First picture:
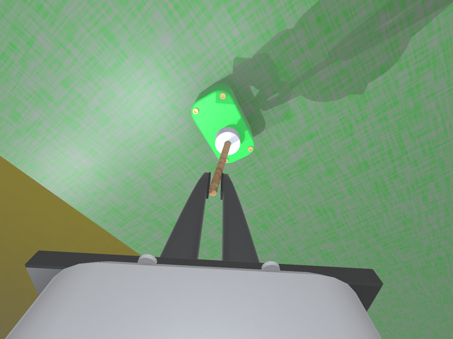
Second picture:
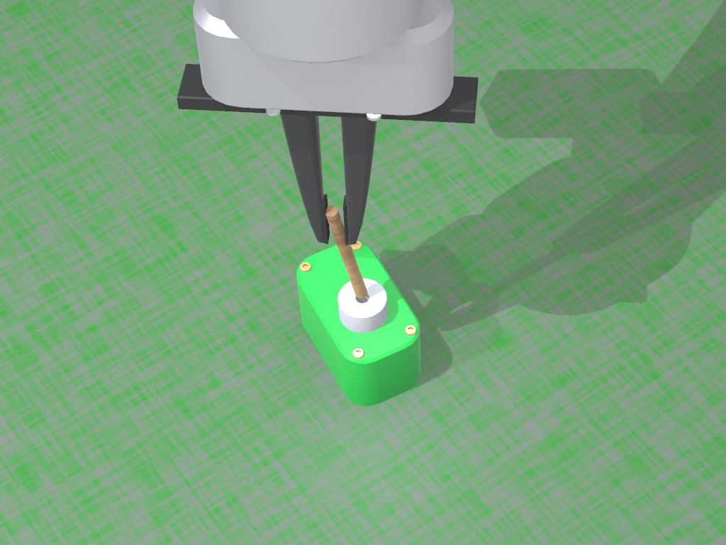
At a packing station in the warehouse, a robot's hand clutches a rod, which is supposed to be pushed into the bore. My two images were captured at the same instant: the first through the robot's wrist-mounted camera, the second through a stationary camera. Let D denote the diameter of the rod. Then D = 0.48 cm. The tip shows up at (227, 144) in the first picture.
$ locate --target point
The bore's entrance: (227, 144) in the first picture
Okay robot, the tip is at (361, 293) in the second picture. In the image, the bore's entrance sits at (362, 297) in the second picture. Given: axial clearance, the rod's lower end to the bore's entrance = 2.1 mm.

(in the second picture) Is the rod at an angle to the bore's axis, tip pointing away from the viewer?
yes
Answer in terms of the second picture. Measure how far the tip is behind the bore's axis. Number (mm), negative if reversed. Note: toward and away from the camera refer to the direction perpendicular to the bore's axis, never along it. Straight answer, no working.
+0.5
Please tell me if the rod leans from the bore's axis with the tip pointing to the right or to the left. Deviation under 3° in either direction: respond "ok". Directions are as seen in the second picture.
right
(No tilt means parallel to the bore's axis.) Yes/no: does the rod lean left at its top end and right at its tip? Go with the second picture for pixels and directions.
yes
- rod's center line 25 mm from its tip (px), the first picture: (221, 162)
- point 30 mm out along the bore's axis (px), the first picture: (228, 163)
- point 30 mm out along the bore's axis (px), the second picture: (359, 250)
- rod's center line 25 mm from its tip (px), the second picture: (348, 258)
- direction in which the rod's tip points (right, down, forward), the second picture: [0.20, 0.54, 0.82]
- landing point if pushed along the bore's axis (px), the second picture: (361, 296)
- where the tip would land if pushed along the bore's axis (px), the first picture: (227, 143)
